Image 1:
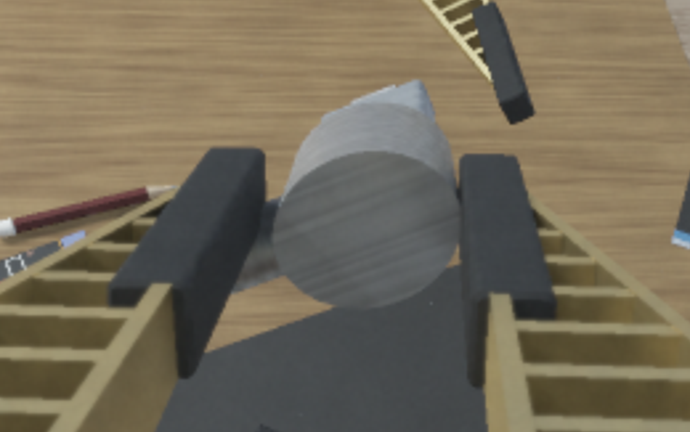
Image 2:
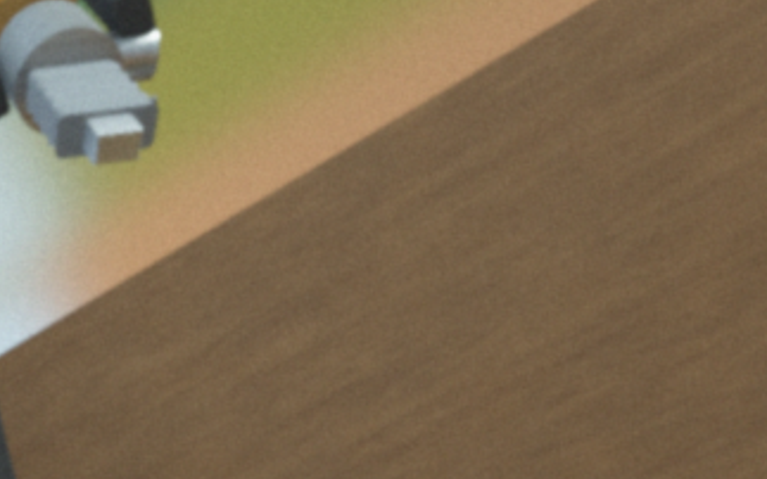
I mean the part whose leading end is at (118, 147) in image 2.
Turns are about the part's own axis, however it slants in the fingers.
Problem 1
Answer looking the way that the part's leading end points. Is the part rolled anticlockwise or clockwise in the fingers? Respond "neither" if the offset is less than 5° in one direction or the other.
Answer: Anticlockwise
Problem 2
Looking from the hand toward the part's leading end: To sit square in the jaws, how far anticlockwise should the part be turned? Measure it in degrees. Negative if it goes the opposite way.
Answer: -22
